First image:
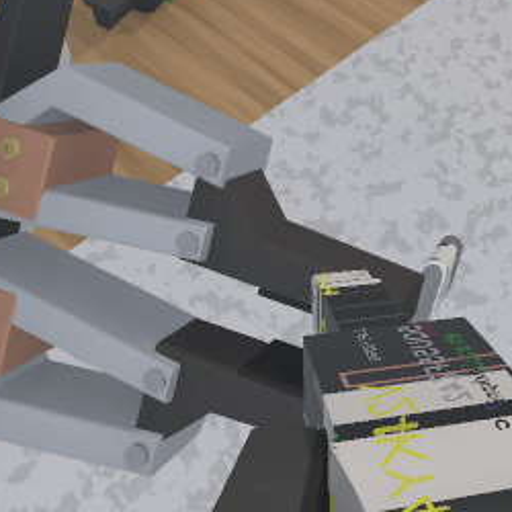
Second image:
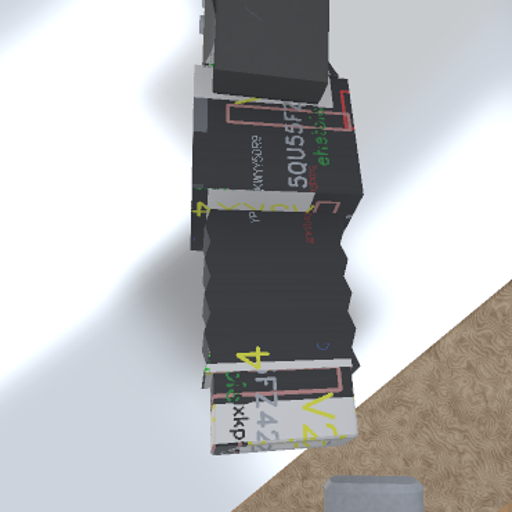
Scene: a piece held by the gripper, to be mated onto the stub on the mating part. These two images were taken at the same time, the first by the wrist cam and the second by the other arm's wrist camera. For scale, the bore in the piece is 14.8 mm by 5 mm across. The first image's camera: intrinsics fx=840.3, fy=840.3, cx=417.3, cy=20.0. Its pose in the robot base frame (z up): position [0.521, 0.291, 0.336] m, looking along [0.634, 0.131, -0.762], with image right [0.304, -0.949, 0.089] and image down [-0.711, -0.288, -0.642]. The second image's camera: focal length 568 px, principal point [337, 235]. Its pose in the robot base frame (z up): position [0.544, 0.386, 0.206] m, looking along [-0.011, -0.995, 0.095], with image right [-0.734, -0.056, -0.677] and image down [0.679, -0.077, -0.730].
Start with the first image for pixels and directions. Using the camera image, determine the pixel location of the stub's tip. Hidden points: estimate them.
[361, 394]
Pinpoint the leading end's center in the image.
[340, 329]
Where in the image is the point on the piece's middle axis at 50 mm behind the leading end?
[420, 497]
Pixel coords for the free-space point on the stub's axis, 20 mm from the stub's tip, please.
[325, 450]
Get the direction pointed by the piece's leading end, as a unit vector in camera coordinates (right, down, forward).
[-0.26, 0.00, 0.97]
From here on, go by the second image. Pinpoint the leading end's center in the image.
[283, 446]
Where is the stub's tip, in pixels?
[373, 479]
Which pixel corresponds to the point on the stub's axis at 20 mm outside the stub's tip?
[370, 340]
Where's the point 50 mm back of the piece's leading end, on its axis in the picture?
[267, 145]
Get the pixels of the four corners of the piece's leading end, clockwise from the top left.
[213, 446], [359, 436], [342, 445], [210, 456]
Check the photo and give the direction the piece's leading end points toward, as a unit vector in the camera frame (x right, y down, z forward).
[0.10, 0.89, -0.45]
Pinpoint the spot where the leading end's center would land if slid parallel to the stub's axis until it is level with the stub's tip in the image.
[284, 495]
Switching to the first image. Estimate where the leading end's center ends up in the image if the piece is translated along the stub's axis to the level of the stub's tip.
[352, 316]
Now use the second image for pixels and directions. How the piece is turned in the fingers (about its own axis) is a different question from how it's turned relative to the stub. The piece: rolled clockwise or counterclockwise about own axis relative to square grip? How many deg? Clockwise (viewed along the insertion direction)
counterclockwise, 1°
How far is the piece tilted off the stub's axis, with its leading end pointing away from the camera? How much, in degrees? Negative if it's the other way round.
-26
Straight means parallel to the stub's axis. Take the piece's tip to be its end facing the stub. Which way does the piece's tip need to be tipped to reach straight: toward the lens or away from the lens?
Away from the lens, by 26°.
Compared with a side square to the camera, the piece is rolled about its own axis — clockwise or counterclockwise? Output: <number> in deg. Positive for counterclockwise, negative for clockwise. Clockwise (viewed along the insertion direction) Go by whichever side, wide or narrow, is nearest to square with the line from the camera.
9
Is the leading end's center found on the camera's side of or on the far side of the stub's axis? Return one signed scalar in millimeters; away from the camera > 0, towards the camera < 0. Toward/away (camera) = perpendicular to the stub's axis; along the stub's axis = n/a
-4.5
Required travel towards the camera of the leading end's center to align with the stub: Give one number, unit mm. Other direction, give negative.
-4.5
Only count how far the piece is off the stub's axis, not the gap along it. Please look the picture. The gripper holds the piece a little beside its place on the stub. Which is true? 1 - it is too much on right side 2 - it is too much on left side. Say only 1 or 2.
2
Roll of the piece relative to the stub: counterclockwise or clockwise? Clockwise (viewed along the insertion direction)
counterclockwise
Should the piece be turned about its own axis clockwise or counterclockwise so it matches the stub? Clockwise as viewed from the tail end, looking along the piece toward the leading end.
clockwise
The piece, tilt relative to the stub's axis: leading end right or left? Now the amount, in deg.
right, 4°
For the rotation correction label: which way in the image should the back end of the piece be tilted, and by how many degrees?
Right, 4°
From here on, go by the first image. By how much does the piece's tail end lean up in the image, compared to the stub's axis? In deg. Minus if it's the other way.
-1
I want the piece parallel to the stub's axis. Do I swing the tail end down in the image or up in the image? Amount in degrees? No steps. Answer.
up, 1°
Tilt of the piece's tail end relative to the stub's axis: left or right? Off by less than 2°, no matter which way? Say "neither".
right
